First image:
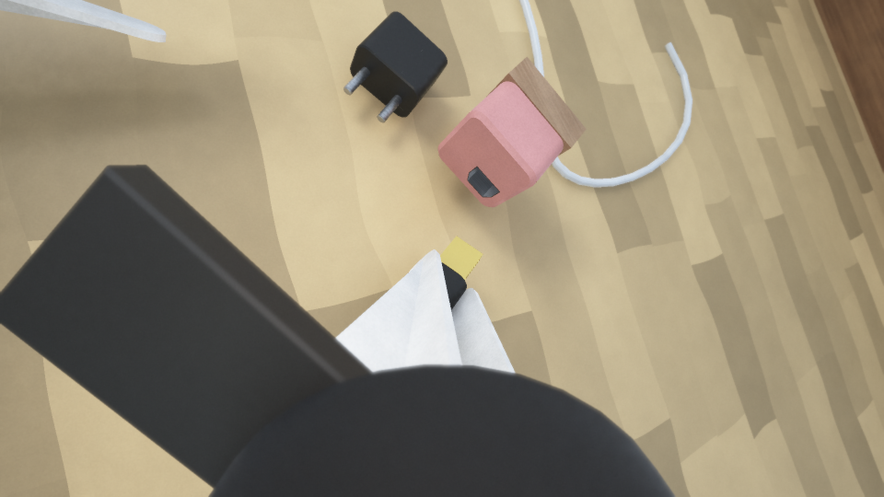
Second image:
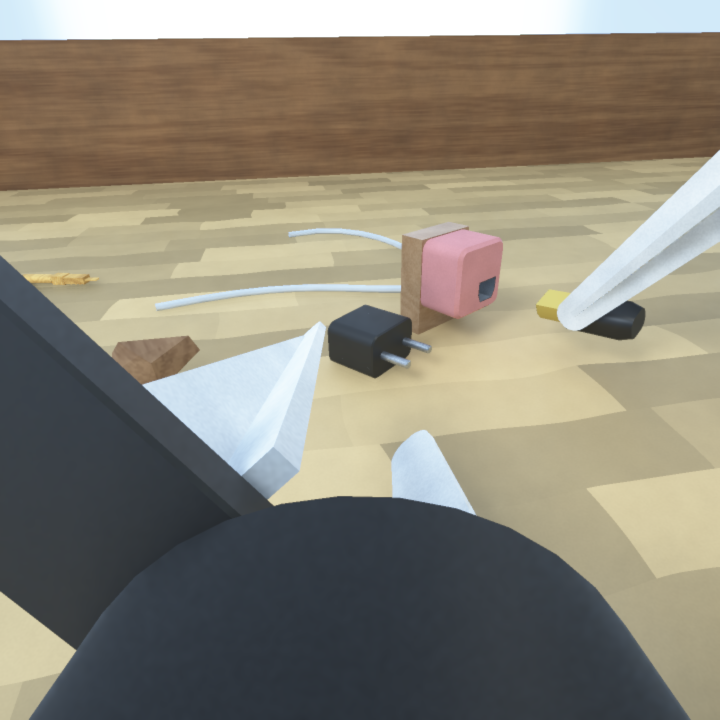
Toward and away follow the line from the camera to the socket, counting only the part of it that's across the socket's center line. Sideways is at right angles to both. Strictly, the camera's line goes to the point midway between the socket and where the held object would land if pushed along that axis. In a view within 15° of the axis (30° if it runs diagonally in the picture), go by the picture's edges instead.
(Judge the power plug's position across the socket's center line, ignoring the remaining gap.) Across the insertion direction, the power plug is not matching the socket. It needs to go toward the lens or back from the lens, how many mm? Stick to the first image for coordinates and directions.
Toward the lens, 8.8 mm.

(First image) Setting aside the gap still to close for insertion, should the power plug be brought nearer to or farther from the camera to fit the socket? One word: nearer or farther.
nearer

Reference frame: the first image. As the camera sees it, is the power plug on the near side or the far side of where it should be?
the far side

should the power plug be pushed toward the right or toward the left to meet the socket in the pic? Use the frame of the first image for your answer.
toward the left

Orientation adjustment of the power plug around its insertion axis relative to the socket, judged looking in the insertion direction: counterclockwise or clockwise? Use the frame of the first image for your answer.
clockwise

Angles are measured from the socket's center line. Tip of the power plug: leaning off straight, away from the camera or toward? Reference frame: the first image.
Away

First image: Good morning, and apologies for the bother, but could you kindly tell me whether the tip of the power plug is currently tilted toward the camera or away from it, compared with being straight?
Away

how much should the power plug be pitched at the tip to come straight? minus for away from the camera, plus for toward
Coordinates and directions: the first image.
+6°
